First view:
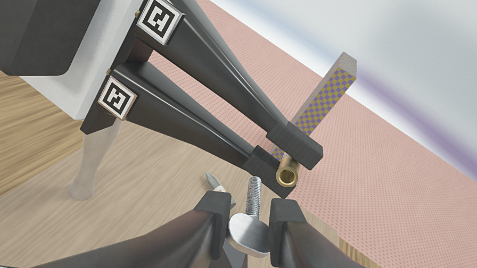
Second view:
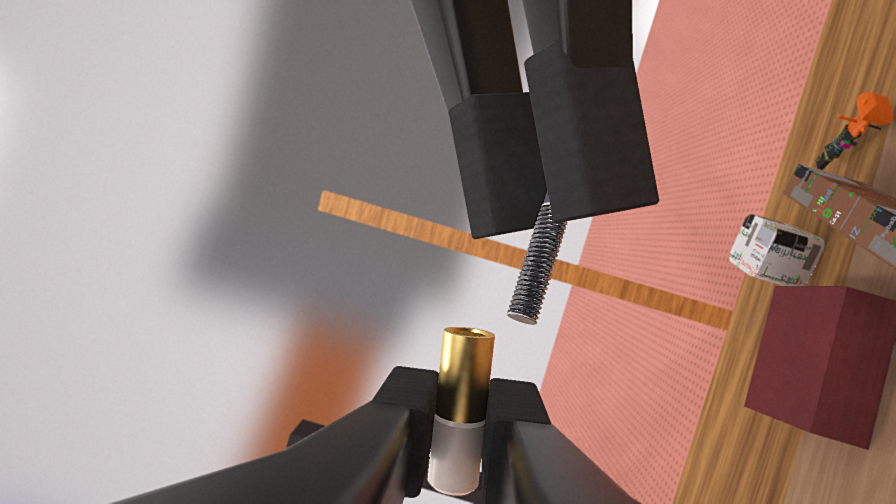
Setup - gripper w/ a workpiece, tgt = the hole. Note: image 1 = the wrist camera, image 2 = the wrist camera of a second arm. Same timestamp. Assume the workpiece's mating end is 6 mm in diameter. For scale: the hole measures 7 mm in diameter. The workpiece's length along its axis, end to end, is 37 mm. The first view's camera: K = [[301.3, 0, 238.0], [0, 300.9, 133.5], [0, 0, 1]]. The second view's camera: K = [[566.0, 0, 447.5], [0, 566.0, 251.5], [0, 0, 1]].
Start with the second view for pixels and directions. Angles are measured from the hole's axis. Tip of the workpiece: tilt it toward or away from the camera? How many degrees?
Away, 20°

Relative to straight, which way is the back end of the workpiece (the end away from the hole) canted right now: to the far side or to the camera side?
Far side

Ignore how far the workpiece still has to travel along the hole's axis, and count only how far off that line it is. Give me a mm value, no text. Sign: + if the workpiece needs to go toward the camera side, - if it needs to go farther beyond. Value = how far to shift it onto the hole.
-10

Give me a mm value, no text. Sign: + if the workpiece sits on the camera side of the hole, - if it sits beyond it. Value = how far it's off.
10

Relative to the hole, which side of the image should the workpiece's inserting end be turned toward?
Right

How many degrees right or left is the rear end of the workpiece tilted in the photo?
11° right.
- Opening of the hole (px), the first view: (287, 176)
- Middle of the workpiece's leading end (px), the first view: (255, 180)
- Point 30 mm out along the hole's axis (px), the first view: (278, 206)
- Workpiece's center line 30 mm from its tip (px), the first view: (250, 235)
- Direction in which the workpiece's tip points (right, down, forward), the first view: [0.11, -0.58, 0.81]
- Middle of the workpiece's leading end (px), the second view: (521, 319)
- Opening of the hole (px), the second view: (469, 332)
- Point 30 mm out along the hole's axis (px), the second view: (485, 184)
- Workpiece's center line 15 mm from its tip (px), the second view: (544, 245)
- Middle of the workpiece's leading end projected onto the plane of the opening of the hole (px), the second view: (518, 349)
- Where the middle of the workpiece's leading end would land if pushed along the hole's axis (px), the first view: (257, 176)

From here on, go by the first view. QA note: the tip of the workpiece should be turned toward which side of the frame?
Right

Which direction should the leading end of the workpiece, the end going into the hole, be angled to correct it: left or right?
right
